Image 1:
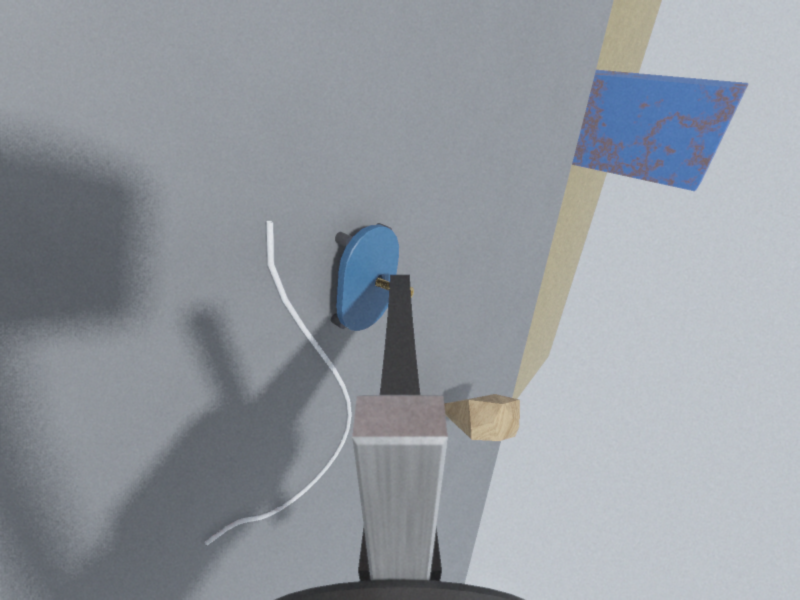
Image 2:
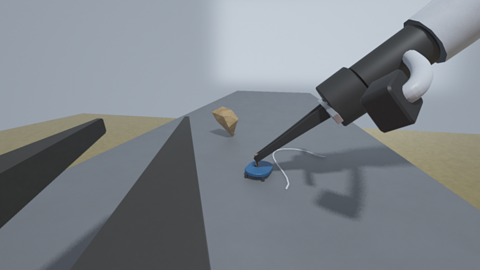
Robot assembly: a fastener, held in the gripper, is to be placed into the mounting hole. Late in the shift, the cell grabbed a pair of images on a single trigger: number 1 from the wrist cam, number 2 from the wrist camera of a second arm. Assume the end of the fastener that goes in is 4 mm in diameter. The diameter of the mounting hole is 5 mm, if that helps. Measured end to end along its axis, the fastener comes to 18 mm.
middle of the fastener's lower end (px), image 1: (377, 281)
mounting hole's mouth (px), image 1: (380, 280)
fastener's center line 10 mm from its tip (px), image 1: (396, 288)
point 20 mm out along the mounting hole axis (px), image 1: (414, 297)
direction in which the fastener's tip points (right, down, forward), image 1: [-0.85, -0.32, 0.42]
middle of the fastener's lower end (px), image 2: (257, 166)
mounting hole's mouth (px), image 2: (256, 165)
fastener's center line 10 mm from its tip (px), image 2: (256, 159)
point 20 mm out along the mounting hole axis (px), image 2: (256, 152)
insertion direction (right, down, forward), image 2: [-0.02, 0.96, 0.27]
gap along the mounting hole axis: 0.4 mm
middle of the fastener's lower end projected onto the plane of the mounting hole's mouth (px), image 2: (257, 166)
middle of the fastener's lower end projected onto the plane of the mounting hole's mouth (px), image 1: (376, 281)
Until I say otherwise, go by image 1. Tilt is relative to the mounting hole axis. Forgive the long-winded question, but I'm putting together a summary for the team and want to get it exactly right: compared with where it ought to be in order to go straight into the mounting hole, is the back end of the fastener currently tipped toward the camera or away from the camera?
Away
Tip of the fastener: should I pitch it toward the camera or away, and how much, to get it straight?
Away, 6°
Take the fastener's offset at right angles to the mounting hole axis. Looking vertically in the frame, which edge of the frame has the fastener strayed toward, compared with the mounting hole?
The bottom edge
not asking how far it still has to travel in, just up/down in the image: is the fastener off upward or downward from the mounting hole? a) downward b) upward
a
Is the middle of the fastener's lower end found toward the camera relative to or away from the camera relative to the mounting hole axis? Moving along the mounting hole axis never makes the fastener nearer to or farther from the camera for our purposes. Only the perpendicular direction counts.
toward
